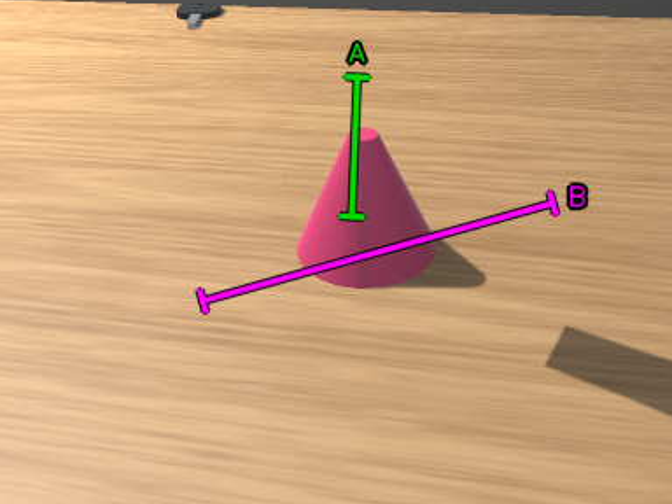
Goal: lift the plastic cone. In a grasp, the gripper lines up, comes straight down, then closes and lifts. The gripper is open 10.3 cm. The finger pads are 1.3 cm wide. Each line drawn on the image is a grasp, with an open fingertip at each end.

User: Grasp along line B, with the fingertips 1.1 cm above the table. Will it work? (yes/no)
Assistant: no
